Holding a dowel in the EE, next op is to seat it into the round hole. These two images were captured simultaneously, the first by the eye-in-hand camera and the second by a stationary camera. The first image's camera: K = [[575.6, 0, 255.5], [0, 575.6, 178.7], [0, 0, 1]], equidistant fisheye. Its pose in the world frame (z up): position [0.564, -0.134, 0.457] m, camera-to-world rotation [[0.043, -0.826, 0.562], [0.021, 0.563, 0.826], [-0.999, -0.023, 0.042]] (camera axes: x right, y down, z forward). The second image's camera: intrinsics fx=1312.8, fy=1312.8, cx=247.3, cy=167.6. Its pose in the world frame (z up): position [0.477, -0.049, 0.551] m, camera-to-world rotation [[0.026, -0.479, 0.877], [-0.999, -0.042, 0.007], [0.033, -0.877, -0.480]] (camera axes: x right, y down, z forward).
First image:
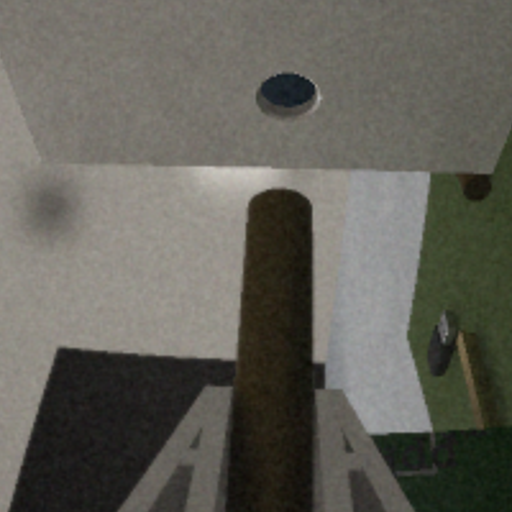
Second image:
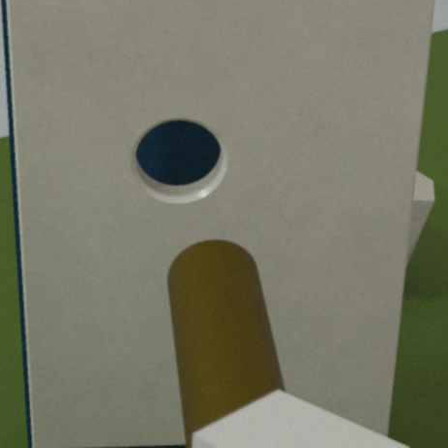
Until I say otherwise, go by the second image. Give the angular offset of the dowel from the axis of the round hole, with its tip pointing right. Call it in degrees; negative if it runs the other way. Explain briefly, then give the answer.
Tip at (212, 278)
20 mm back along its center line: (229, 373)
If it were straight, that would be at (222, 374)
The difference has a component of 6.2 px right
At about 8.63 px/mm, that's 6.2 / 8.63 = 0.7 mm
Its back end leans asin(0.7 / 20) = 2° that way, so its tip points left
Final answer: -2

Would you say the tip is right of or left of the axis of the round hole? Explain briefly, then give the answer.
Tip at (212, 278), round hole at (179, 161)
Gap along the axis ≈ 34.2 mm
Pushed straight in, it lands at (199, 153)
Its miss has a component of 21.5 px right
Scale that way ≈ 6.58 px/mm
Offset = 21.5 / 6.58 = 3.3 mm
Final answer: right
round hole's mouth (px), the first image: (288, 97)
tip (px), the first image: (280, 209)
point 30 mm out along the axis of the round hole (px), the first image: (287, 202)
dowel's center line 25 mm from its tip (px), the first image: (276, 332)
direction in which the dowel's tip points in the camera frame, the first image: [0.05, -0.74, 0.67]
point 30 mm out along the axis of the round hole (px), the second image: (187, 269)
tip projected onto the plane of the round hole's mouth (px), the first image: (282, 87)
